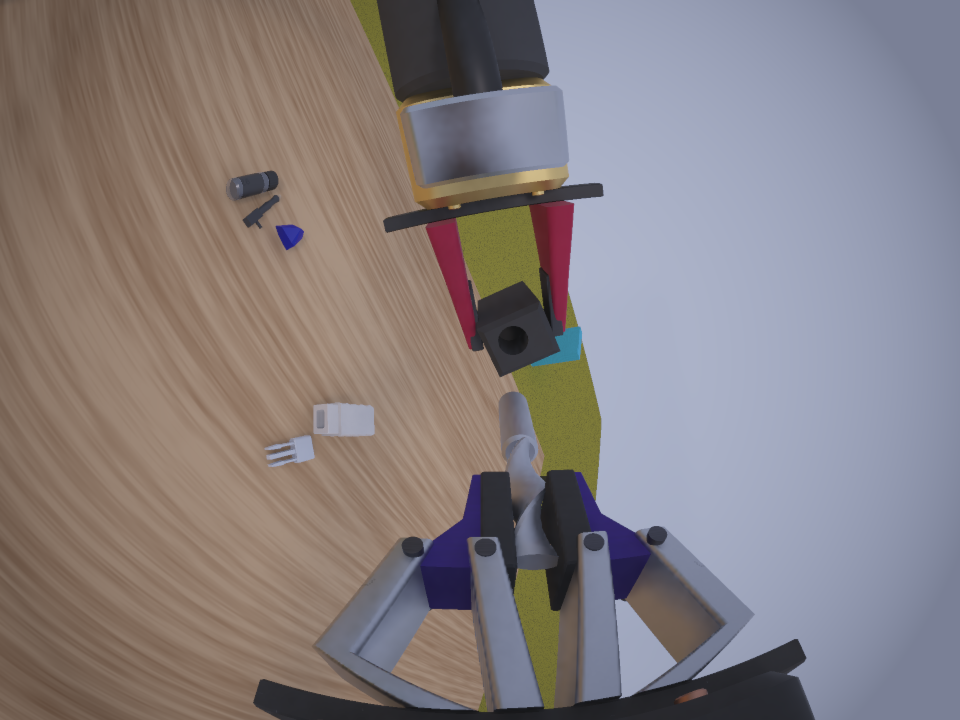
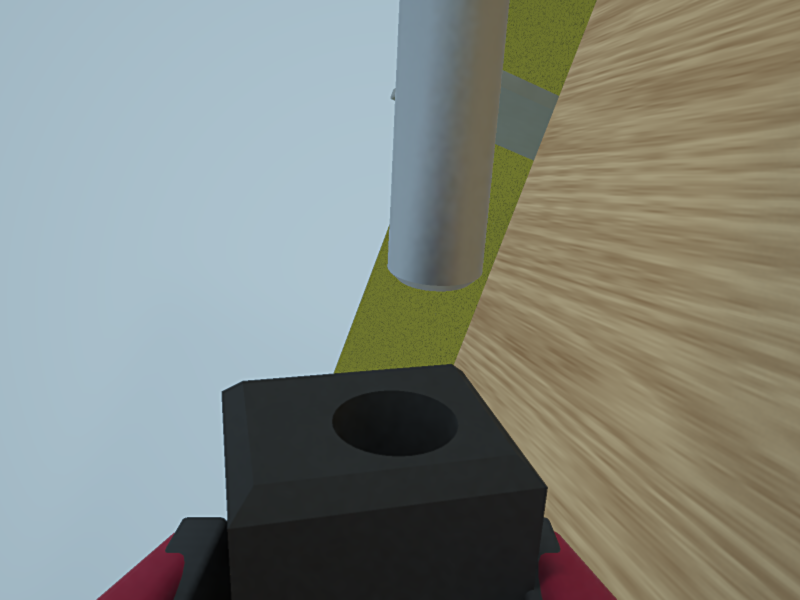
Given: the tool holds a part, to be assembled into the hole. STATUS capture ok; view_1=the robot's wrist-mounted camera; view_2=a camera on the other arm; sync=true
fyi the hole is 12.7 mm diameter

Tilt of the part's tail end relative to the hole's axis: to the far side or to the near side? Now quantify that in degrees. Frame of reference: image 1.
Near side, 2.0 degrees
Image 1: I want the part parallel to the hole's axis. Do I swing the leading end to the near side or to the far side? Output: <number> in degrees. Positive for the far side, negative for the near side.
-2.0
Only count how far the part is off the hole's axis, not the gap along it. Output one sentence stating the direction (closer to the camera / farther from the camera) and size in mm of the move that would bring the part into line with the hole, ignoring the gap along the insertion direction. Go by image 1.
Move it 25.2 mm closer to the camera.
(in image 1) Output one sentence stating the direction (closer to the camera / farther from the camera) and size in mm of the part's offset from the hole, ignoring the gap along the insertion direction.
The part is 25.2 mm farther from the camera.
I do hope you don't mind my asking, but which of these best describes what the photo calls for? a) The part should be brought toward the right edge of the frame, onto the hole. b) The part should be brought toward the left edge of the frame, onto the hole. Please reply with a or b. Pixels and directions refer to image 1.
a
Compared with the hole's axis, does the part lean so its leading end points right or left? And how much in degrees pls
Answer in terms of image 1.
Right, 0.4 degrees
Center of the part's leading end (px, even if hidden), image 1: [512, 403]
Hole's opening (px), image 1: [513, 340]
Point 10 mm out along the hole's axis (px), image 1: [515, 347]
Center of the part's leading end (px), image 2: [434, 277]
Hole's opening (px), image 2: [395, 420]
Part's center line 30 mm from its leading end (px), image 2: [451, 31]
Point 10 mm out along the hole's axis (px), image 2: [399, 329]
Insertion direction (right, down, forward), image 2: [-0.04, 0.93, 0.36]
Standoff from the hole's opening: 6.6 mm
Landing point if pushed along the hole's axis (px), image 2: [431, 323]
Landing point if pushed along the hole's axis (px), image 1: [511, 397]
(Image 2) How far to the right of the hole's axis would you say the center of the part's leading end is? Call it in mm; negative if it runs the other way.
3.6
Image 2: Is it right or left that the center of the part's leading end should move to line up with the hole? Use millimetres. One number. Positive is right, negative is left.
-3.6
